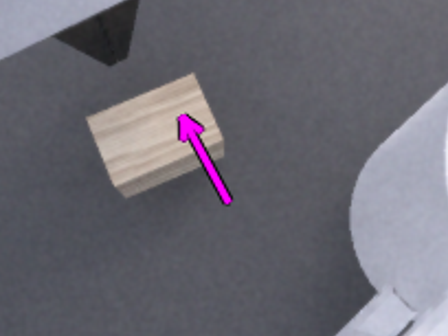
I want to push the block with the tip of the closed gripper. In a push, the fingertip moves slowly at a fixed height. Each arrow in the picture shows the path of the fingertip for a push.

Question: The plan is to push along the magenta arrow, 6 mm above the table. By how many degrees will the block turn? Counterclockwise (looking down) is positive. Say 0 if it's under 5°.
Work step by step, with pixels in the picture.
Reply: The push goes from [227, 200] to [183, 118].
In the picture, it goes mostly up.
The center of mass is at [158, 138]. Projected to the push's height, it's at [160, 143].
The push's line passes right of the center of mass.
Pushing up, right of the center of mass, turns it counterclockwise.
Answer: 36
